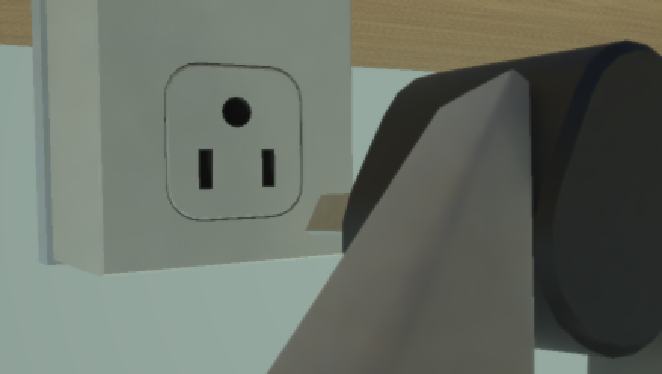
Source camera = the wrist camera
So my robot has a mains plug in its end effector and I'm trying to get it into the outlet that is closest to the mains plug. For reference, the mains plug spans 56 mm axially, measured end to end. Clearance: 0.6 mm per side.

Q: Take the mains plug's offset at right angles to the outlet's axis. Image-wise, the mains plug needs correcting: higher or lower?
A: Higher
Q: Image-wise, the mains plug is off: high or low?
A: Low
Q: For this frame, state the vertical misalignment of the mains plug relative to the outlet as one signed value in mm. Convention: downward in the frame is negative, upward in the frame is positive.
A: -10 mm
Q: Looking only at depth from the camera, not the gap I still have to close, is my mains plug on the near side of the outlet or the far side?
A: It's on the far side.
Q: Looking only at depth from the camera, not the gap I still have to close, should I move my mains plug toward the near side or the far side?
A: Toward the near side.
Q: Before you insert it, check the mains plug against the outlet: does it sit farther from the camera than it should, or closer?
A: Farther
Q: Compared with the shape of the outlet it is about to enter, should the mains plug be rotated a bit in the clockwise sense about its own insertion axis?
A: No
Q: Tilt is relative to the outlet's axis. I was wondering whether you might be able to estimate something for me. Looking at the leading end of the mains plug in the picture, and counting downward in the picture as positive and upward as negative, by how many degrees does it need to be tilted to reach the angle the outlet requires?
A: -4°
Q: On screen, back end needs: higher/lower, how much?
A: Lower, 4°
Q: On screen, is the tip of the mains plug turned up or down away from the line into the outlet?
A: down
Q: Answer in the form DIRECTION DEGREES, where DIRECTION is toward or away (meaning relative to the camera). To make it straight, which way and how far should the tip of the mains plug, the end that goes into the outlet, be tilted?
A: away 5
